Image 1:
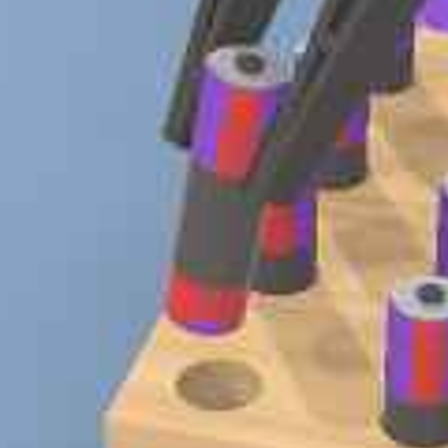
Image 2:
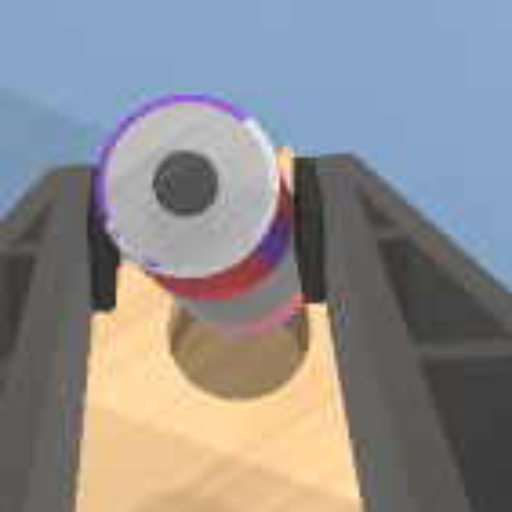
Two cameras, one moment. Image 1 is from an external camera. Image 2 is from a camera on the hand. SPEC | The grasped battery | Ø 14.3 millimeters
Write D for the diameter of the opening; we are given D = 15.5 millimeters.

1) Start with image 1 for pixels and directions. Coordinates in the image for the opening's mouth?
[219, 384]

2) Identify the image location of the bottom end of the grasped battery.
[203, 313]

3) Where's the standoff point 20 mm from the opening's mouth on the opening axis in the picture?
[220, 290]

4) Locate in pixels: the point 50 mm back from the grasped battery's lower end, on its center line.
[249, 67]

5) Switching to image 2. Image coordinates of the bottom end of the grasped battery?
[243, 264]

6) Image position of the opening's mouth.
[239, 329]

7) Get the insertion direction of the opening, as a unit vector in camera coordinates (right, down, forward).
[-0.04, 0.23, 0.97]

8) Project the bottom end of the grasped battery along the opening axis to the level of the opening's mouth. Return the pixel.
[242, 300]

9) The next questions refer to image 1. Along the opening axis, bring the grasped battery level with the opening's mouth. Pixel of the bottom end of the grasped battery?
[203, 390]

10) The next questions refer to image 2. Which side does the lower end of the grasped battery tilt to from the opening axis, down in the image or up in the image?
up

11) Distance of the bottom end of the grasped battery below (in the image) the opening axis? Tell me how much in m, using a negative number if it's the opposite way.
-0.003

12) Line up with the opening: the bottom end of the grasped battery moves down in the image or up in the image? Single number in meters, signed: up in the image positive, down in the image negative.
-0.003

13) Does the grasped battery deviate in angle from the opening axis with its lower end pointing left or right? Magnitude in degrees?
right, 5 deg

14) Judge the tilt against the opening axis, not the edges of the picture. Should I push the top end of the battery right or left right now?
Right

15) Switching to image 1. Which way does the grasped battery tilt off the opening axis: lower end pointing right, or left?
left

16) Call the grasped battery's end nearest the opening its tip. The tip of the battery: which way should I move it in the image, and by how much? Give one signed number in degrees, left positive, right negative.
-8°
